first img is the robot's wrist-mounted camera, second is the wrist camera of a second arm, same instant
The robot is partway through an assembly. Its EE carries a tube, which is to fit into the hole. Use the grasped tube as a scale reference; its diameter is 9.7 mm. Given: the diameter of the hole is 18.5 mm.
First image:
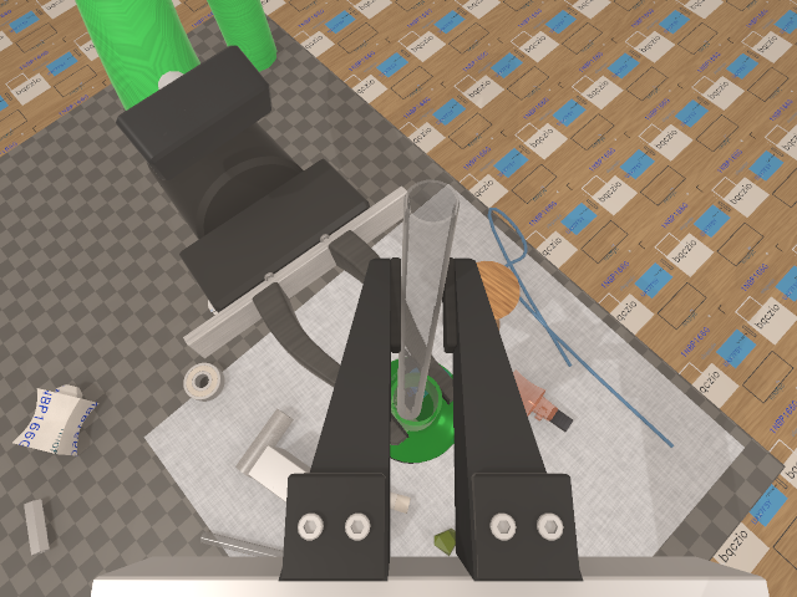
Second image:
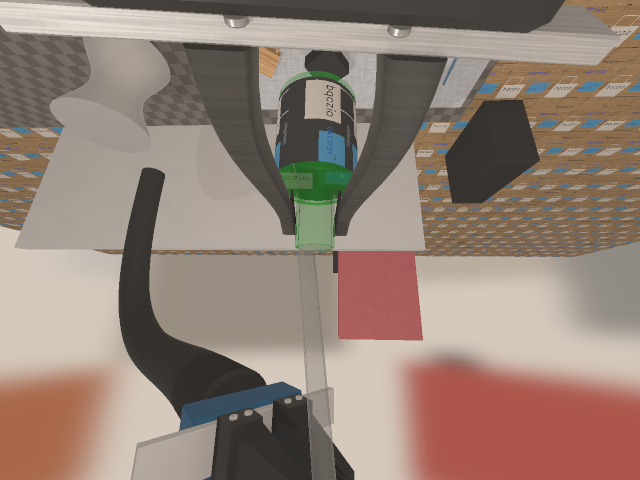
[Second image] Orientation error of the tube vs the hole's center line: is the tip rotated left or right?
Left
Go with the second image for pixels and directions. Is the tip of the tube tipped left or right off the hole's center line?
Left
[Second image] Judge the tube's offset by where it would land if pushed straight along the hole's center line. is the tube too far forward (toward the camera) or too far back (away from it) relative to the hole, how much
too far back, 1.4 mm
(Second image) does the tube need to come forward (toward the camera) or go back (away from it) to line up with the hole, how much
forward, 1.4 mm
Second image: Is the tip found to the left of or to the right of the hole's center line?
Left
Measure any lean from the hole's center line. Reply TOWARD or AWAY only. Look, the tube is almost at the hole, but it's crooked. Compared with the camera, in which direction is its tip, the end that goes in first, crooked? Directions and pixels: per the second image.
AWAY
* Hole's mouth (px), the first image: [415, 398]
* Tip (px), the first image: [408, 407]
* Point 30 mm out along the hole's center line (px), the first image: [418, 387]
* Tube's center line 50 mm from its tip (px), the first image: [413, 365]
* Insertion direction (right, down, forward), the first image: [0.00, 0.31, 0.95]
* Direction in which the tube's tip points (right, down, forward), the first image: [-0.01, 0.46, 0.89]
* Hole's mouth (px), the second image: [314, 247]
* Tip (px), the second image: [306, 251]
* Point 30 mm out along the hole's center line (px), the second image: [313, 304]
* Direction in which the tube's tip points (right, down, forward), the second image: [-0.11, -0.93, 0.36]
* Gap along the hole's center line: 2.0 mm
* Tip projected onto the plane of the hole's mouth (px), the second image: [306, 248]
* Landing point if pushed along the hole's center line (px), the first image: [408, 408]
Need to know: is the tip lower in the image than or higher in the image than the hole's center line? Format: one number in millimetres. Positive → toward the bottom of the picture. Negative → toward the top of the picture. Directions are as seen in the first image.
4.0
